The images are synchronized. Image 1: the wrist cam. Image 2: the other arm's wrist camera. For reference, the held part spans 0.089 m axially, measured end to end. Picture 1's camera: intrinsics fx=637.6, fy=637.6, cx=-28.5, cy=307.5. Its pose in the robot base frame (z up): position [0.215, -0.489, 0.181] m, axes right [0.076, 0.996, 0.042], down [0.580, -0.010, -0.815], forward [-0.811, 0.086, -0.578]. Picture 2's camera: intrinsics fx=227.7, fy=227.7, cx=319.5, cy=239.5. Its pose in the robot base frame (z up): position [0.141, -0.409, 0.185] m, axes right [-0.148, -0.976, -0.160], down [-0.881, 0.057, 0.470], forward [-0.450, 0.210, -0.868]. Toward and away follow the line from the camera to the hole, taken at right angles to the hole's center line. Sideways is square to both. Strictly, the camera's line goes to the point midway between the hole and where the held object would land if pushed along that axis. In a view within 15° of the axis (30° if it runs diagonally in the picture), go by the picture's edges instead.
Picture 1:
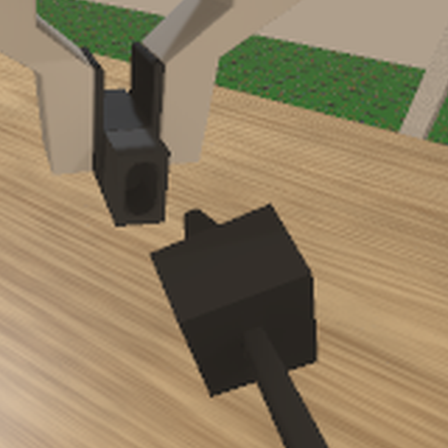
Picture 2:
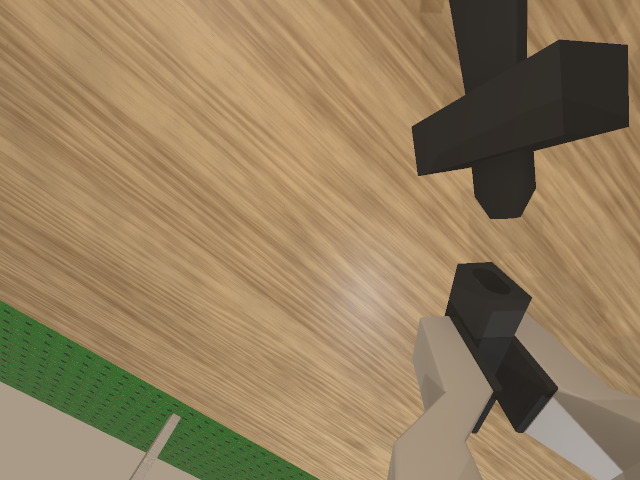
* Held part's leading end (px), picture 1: x=193, y=219
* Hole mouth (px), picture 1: x=142, y=190
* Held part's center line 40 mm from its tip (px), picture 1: x=292, y=423
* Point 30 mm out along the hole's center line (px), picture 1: x=181, y=264
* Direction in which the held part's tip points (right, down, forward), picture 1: [-0.16, -0.81, 0.57]
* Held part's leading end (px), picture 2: x=504, y=217
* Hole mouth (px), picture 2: x=490, y=278
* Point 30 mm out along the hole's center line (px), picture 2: x=528, y=170
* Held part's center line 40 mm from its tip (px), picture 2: x=488, y=27
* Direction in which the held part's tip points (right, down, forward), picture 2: [0.18, 0.98, 0.12]
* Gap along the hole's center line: 20.5 mm
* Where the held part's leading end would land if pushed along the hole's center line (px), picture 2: x=481, y=287
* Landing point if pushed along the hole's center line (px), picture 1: x=164, y=173

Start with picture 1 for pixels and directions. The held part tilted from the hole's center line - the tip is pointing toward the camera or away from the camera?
Toward

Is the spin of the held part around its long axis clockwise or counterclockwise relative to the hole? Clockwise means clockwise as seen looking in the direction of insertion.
Counterclockwise

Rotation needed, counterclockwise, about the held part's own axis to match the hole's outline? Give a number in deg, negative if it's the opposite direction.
-23.1

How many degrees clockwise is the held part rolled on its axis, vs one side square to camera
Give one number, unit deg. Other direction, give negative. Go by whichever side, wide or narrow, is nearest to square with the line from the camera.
4.7

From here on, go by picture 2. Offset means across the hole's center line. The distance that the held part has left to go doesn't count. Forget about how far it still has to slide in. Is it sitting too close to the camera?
Yes

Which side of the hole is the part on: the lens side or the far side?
the lens side
